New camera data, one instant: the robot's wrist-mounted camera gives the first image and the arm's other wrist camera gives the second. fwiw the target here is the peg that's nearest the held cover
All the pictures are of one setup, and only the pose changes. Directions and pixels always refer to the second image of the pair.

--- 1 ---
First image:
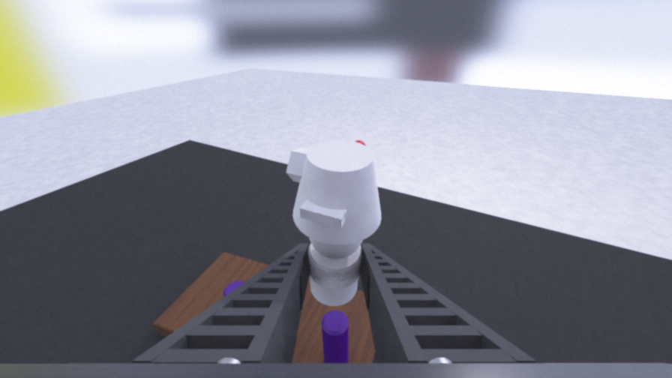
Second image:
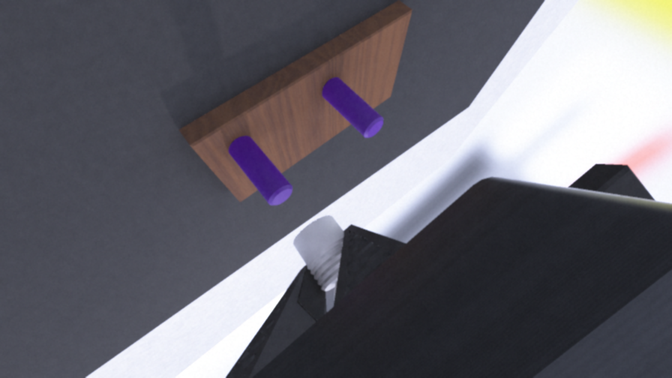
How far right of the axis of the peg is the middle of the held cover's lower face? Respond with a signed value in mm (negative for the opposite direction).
+1
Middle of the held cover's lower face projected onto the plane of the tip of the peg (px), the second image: [286, 198]
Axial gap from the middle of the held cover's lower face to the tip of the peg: 23 mm

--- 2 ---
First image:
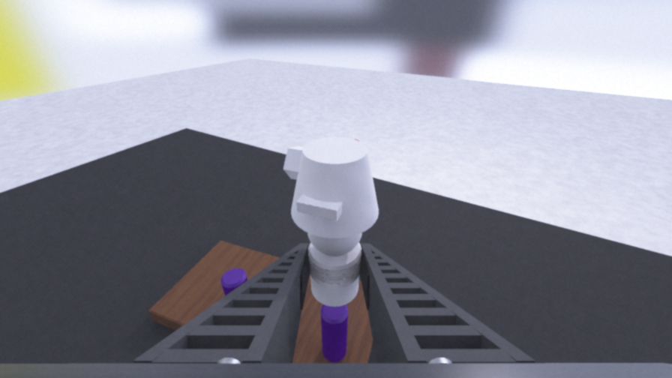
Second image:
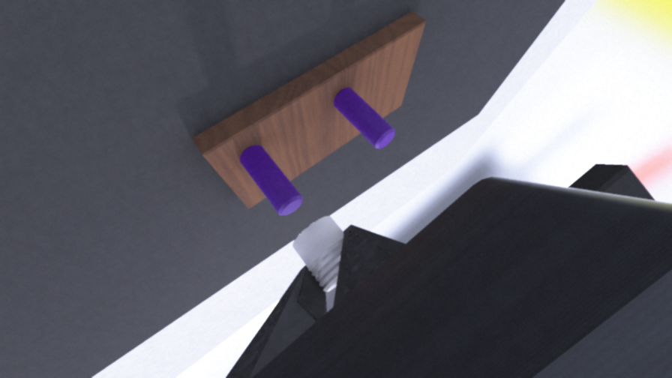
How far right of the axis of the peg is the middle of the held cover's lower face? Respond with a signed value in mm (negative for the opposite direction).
0
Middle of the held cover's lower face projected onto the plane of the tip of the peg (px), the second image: [294, 208]
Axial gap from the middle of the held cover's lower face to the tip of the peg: 16 mm

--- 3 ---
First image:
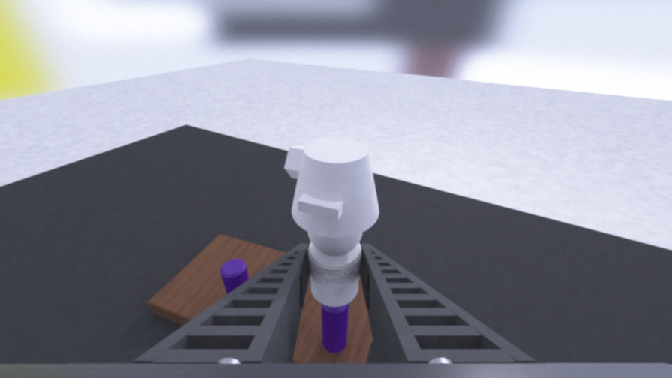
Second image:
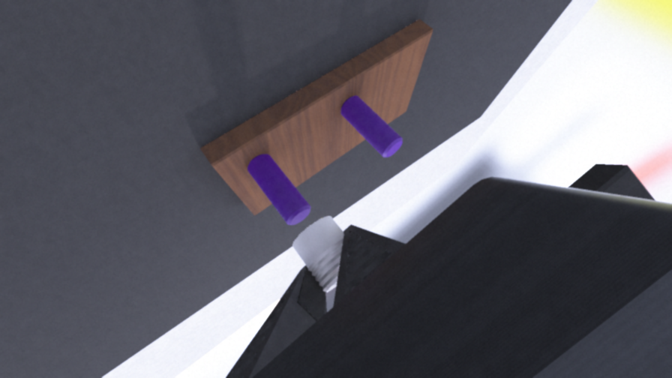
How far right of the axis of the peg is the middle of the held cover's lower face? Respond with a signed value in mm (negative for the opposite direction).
0
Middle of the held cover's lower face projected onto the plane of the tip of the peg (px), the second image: [300, 216]
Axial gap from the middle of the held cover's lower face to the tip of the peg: 10 mm
